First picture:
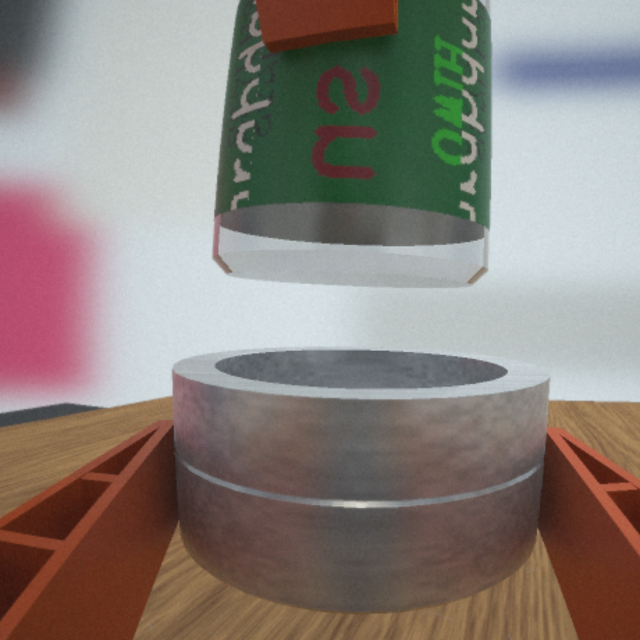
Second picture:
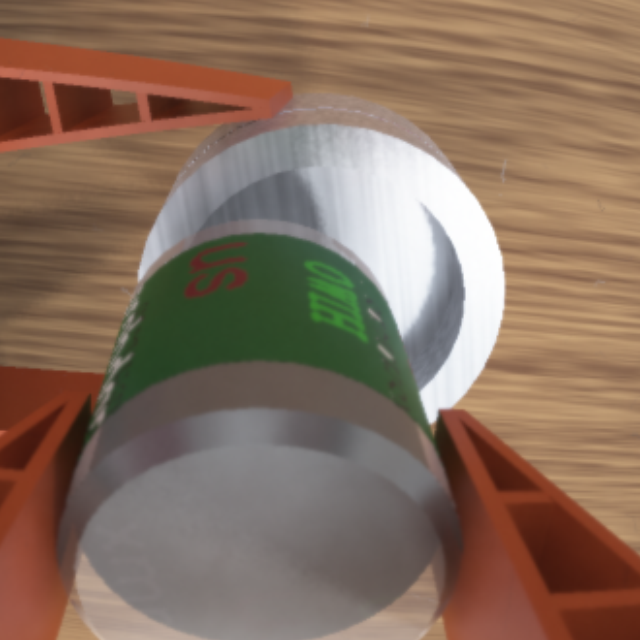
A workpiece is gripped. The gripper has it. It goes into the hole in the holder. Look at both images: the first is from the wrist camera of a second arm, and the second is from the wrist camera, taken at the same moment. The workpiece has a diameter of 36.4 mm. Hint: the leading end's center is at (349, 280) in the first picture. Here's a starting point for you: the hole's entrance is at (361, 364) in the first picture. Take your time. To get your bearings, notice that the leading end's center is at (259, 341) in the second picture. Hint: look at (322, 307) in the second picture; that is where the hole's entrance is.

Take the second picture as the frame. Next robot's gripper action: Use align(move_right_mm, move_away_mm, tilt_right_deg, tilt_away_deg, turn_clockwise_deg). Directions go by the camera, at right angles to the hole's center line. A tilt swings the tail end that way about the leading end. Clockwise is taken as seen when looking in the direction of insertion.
align(8.8, 0.6, -2, -1, 0)
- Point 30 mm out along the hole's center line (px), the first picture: (366, 163)
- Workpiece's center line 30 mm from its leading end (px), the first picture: (360, 69)
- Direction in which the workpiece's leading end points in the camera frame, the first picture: [-0.04, 1.00, 0.03]
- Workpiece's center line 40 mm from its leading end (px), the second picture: (260, 547)
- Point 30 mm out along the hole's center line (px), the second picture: (329, 418)
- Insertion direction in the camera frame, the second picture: [0.02, -0.41, 0.91]
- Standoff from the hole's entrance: 12.3 mm
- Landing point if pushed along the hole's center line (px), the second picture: (262, 303)
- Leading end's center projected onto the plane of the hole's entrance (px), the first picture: (347, 372)

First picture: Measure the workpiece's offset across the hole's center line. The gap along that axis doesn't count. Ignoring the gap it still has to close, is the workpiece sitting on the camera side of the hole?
Yes

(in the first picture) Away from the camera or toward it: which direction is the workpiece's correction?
Away from the camera.

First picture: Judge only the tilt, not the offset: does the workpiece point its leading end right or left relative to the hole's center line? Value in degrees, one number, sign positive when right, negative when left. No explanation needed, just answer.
-1
